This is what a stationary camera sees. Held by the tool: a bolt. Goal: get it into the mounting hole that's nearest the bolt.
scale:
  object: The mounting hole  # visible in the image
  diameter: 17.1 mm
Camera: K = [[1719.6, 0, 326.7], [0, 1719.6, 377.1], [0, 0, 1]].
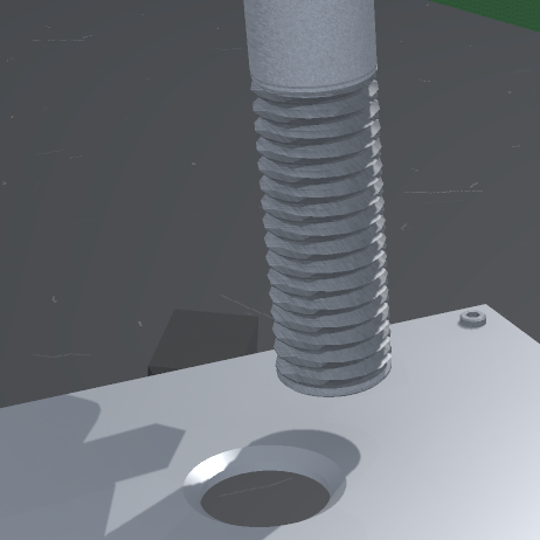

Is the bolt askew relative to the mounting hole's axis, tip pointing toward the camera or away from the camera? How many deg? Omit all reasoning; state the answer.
Away, 2°

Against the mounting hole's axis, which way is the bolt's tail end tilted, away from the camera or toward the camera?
Toward

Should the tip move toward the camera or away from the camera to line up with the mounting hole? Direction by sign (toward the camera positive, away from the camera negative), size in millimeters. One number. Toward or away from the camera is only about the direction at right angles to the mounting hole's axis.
13.2

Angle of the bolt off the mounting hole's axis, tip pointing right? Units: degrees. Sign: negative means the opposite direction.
2

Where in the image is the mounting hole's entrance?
(264, 484)

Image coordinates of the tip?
(334, 370)

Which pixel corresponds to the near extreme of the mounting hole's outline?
(264, 518)

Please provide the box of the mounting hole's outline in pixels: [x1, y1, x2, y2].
[198, 452, 330, 518]

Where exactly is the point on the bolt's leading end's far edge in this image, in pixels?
(332, 345)

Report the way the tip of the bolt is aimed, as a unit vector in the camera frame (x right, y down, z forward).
[0.06, 0.87, 0.48]

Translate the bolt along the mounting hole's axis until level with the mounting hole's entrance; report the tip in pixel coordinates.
(335, 433)

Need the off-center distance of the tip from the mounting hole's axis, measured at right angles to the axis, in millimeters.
16.4 mm
